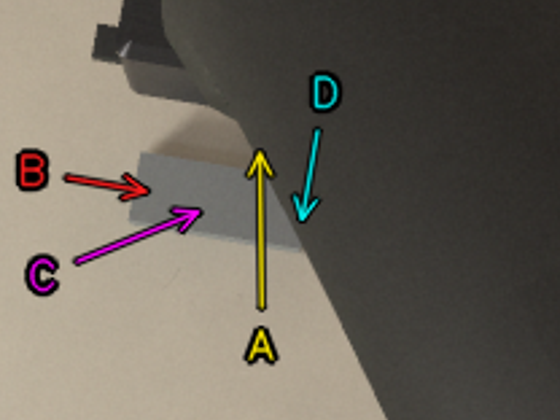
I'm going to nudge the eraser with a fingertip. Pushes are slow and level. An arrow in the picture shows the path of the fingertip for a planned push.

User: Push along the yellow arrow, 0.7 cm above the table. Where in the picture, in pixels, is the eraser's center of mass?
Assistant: (221, 202)

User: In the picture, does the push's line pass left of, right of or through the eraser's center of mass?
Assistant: Right of it

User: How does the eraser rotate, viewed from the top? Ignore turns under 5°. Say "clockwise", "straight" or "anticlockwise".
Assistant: anticlockwise
